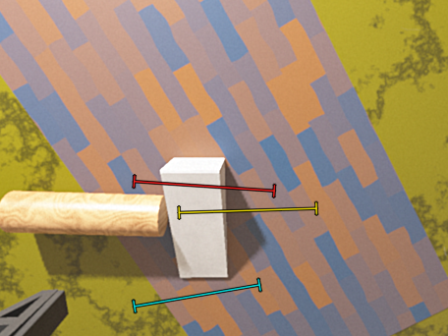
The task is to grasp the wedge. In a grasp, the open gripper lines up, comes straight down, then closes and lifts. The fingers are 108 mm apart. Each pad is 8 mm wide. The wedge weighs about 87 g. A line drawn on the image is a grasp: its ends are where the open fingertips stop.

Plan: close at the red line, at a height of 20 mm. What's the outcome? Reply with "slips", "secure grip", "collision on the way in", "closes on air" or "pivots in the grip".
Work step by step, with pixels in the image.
Open fingertips: (134, 181) and (274, 190)
Way in: clear.
The fingers overlap it by 17 mm from their tips.
Width at the pads: 40 mm
Once gripped, the pads press on it head-on.
Weight: about 87 g
Center of mass: (198, 207), 20 mm horizontally from the middle of where it's gripped
The pads can hold that.
Answer: secure grip
